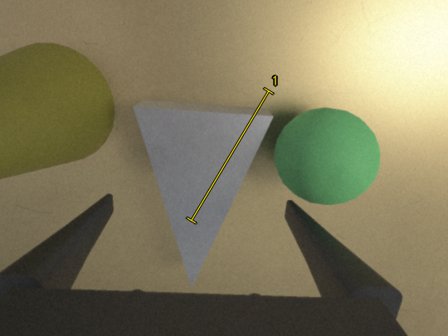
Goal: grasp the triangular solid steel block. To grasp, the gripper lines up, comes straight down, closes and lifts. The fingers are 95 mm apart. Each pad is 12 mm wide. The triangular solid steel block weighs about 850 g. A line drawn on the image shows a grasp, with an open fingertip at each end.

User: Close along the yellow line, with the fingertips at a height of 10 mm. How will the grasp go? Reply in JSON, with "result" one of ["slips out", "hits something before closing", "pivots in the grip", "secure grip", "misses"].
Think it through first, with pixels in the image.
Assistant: Open fingertips: (191, 220) and (268, 91)
Way in: a finger hits the triangular solid steel block at (197, 237).
Answer: {"result": "hits something before closing"}
